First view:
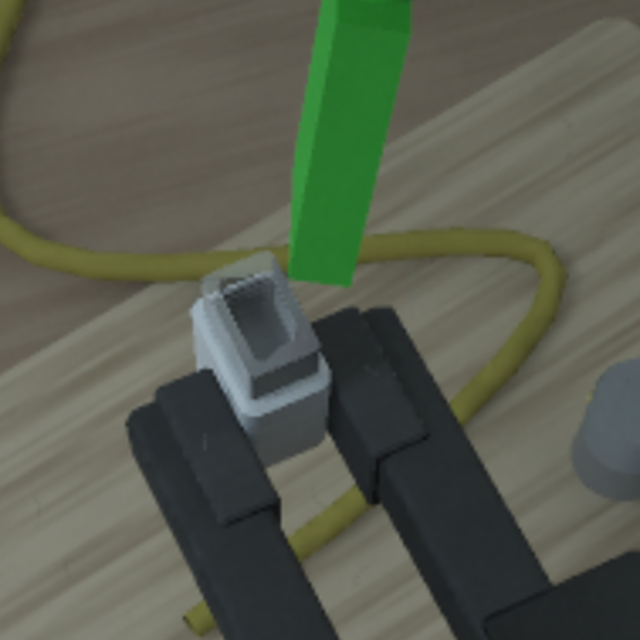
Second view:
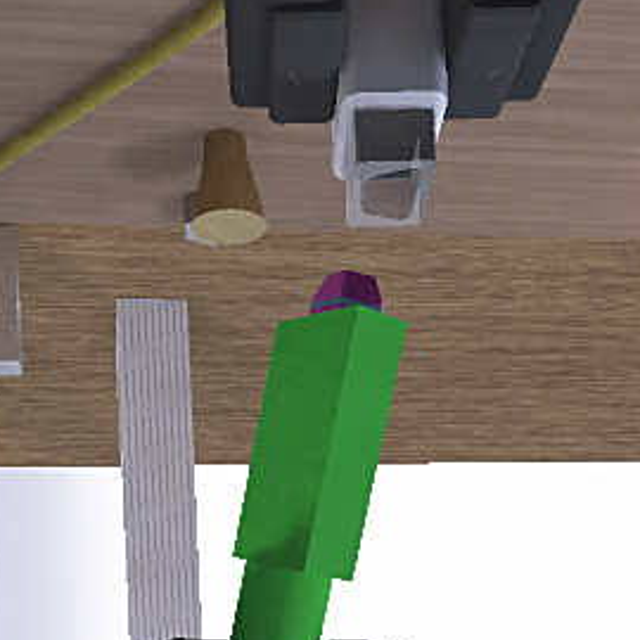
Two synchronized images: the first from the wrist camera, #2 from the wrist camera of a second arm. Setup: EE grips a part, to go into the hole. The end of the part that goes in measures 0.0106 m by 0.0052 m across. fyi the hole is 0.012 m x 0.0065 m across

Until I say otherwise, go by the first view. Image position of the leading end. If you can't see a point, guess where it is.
x=313, y=258
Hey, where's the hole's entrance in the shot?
x=260, y=312
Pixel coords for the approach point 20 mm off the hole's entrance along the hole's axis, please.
x=259, y=213
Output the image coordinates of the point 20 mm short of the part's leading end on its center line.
x=345, y=106
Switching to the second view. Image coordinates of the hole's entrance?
x=389, y=195
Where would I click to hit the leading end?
x=348, y=276
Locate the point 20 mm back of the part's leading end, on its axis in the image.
x=314, y=444
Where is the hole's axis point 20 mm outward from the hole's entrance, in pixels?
x=396, y=355
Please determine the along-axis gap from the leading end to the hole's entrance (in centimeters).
1.11
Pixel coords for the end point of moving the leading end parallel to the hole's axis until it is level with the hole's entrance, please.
x=345, y=186
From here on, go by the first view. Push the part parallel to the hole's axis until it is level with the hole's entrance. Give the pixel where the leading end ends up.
x=311, y=310
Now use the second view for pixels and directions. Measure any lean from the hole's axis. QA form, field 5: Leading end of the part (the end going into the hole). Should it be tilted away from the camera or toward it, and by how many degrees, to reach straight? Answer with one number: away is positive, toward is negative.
9°
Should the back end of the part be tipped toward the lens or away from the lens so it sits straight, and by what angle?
Toward the lens, 9°
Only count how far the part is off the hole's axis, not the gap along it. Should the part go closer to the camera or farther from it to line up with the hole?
Farther
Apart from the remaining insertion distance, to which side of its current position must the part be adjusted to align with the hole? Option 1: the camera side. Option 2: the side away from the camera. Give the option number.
2
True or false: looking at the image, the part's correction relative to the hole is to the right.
True
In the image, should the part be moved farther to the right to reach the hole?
Yes
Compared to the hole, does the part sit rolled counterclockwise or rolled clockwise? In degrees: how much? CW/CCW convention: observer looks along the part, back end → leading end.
29° clockwise
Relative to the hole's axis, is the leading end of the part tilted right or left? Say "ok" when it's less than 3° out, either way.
right
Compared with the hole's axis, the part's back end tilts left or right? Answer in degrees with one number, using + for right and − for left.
-15
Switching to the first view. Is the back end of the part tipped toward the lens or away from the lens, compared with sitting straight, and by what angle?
Away from the lens, 16°
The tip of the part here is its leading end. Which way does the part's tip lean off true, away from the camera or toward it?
Toward
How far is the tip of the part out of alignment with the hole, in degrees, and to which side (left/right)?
7 degrees, left
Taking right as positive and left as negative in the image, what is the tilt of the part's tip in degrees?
-7°
